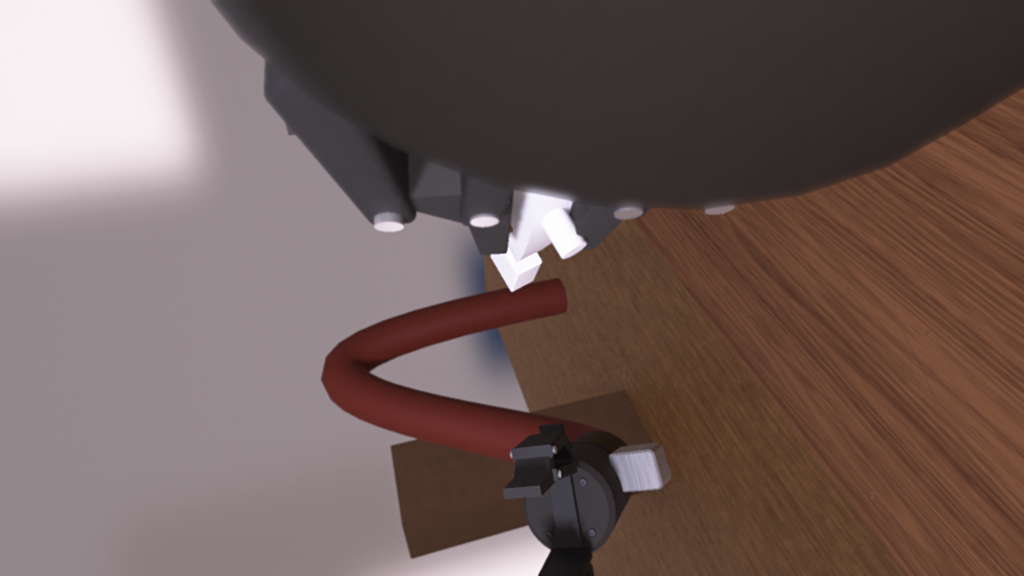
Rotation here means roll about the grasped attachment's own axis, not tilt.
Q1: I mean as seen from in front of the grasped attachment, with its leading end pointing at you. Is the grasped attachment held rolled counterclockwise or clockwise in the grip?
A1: Clockwise

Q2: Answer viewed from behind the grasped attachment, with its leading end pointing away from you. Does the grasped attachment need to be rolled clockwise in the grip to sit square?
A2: Yes
